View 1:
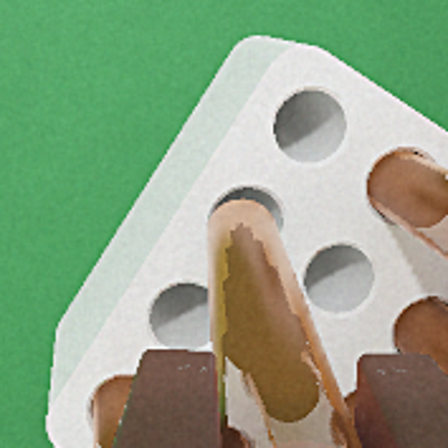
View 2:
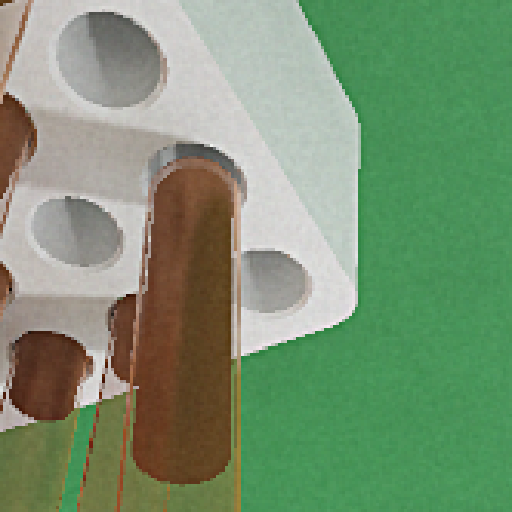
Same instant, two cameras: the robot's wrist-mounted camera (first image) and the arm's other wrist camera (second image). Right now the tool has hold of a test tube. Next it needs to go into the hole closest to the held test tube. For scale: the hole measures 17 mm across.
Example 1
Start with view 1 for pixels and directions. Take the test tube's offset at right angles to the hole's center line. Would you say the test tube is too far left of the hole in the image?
Yes
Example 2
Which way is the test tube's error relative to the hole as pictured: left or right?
Left
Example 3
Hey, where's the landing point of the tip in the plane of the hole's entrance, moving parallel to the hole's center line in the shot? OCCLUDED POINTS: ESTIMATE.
[237, 227]
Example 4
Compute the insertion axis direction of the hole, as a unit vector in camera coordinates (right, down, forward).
[-0.10, -0.18, 0.98]
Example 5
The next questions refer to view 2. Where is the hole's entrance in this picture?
[194, 187]
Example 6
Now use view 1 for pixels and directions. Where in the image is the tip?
[241, 233]
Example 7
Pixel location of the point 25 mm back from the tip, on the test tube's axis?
[248, 266]
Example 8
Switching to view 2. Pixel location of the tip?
[194, 195]
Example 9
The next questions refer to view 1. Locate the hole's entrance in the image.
[247, 224]
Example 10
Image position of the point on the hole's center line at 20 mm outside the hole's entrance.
[265, 249]
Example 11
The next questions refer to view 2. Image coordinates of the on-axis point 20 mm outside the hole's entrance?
[182, 266]
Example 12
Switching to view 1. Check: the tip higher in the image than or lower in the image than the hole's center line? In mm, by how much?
0.6 mm lower
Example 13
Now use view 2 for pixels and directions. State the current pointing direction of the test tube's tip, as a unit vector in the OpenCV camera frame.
[0.00, -0.78, 0.62]
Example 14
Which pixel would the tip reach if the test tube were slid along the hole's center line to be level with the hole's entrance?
[197, 176]
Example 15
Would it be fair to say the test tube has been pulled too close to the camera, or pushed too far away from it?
pulled
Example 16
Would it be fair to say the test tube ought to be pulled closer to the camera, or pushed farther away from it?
pushed
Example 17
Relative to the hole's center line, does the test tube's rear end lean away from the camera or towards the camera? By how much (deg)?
6 deg towards
